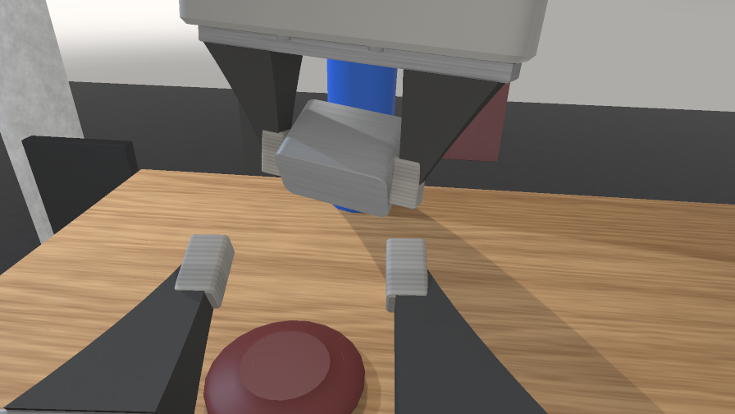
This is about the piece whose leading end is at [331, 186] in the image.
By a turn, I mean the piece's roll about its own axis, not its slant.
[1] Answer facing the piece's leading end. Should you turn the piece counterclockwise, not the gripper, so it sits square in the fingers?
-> yes

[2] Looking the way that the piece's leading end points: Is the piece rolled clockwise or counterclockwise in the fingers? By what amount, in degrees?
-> 5° counterclockwise
